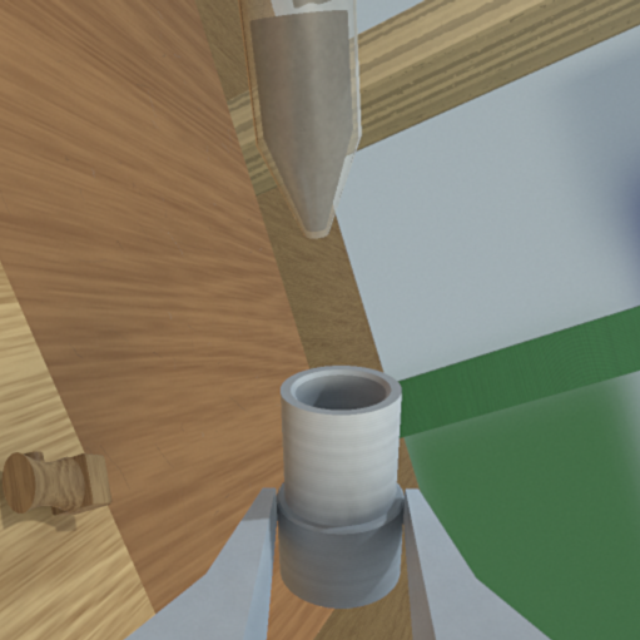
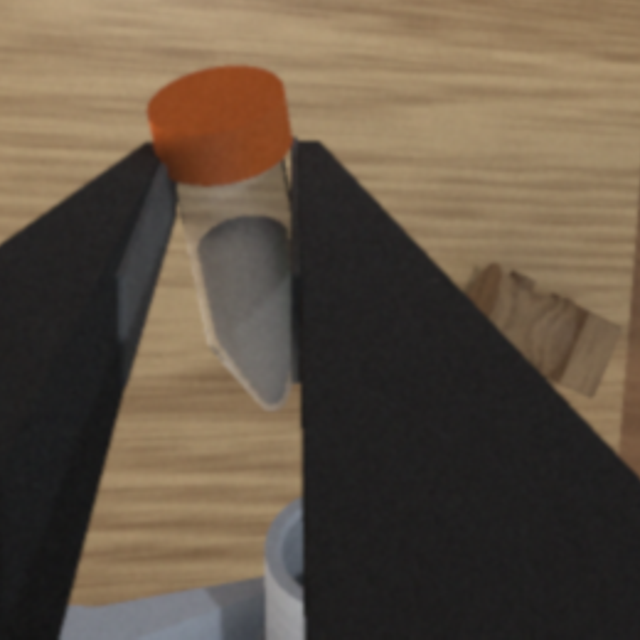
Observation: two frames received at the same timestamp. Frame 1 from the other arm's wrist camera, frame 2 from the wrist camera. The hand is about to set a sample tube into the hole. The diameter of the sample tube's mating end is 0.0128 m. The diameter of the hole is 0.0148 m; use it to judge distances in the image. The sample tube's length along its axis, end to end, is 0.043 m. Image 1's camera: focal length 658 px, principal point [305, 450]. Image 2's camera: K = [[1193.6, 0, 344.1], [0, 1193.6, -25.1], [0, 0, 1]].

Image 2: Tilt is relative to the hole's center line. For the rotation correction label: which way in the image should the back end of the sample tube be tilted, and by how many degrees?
Right, 8°

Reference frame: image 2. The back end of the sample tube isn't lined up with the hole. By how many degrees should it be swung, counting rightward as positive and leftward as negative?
+8°

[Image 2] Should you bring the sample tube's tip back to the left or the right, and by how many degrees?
The left, 8°

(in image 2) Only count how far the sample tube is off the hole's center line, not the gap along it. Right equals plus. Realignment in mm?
8 mm

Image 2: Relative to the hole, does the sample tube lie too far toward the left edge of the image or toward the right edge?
It lies too far toward the left edge.

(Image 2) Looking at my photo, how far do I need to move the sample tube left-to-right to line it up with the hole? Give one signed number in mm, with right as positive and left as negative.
+8 mm
